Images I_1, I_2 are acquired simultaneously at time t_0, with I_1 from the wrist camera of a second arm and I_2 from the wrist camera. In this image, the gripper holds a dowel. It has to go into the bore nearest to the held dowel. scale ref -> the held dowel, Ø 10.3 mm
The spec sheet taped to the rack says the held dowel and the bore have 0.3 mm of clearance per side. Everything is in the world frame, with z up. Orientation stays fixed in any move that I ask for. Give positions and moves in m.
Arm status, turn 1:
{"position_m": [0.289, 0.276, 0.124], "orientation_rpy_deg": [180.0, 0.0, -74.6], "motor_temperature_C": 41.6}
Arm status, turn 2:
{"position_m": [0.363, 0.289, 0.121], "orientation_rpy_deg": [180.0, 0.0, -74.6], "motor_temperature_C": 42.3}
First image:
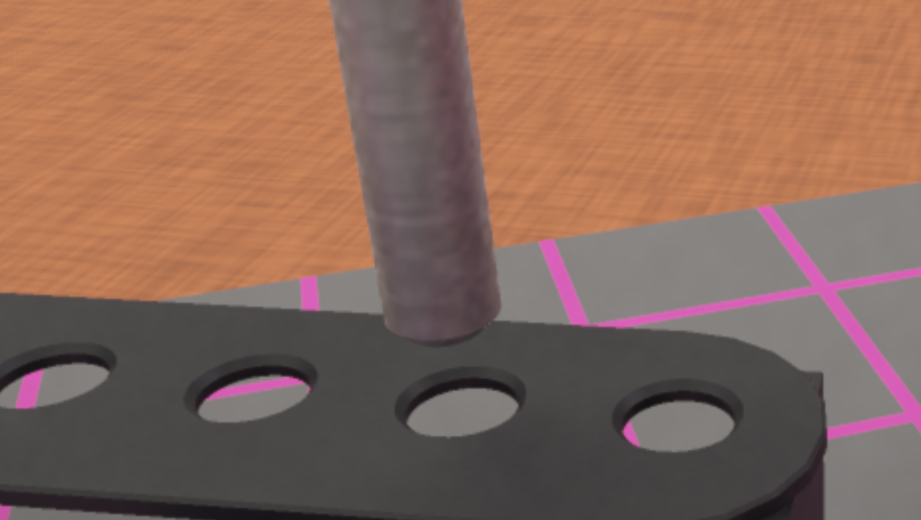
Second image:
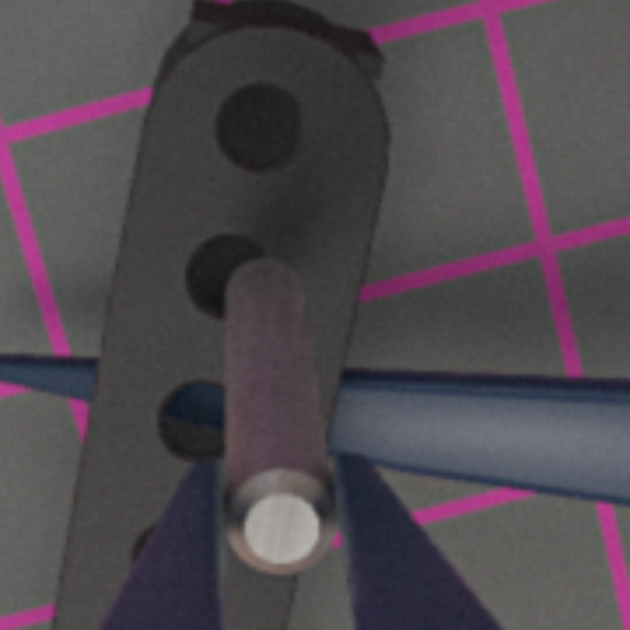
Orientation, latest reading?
[180.0, 0.0, -74.6]

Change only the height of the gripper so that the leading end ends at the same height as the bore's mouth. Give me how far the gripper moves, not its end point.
[0.000, 0.000, -0.011]

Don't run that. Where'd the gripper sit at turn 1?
[0.289, 0.276, 0.124]

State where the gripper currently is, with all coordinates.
[0.363, 0.289, 0.121]

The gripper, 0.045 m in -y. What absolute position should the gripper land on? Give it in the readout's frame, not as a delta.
[0.363, 0.244, 0.121]
